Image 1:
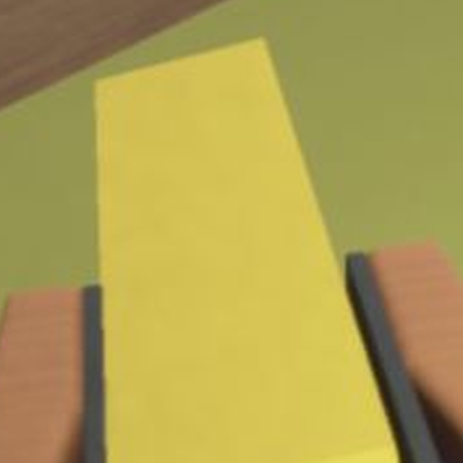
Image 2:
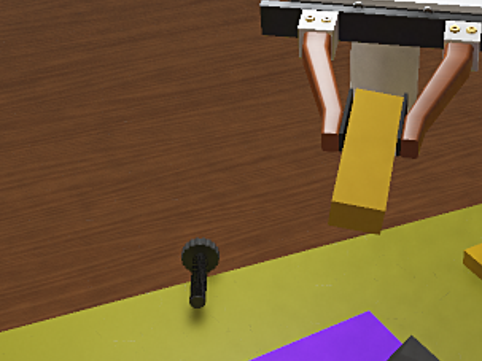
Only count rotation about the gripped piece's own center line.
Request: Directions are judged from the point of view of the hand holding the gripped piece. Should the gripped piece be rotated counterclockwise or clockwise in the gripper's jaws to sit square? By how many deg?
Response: 8° clockwise
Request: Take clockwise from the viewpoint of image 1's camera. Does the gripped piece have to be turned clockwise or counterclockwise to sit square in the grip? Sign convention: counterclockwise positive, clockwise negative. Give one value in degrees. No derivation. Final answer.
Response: -8
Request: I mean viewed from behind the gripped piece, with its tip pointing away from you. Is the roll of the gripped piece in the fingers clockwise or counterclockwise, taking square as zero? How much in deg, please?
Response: 8° counterclockwise
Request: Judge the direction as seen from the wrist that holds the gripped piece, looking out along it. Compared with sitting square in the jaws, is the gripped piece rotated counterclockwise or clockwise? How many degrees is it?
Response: 8° counterclockwise
